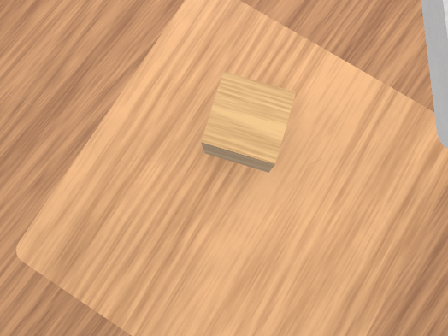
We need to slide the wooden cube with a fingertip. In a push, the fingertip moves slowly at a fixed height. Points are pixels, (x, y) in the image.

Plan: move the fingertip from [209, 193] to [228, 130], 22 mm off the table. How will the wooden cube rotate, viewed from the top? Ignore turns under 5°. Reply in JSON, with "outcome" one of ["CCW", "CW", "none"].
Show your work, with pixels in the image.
In the image, it goes mostly up.
The center of mass is at [247, 124].
The push's line passes left of the center of mass.
Pushing up, left of the center of mass, turns it clockwise.
Answer: {"outcome": "CW"}
